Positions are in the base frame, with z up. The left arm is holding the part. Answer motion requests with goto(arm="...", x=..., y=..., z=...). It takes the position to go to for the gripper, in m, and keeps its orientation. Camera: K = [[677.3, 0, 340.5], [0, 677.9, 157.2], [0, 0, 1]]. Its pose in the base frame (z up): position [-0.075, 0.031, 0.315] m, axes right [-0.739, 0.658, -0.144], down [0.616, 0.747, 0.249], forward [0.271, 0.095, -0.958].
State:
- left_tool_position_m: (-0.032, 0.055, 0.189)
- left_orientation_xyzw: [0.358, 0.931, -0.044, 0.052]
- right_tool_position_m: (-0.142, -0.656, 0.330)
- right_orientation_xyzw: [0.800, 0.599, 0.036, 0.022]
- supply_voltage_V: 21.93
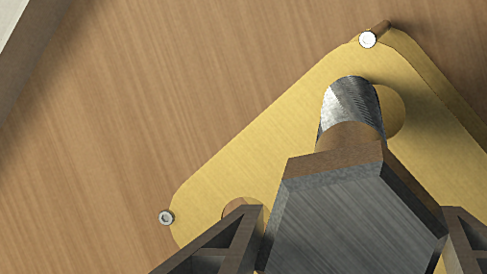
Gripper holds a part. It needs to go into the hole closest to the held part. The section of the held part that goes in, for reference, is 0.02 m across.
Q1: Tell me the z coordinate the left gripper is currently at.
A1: 0.189 m

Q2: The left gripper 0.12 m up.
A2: goto(arm="left", x=-0.032, y=0.055, z=0.309)

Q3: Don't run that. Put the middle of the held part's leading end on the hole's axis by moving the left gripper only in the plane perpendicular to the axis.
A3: goto(arm="left", x=-0.036, y=0.064, z=0.189)
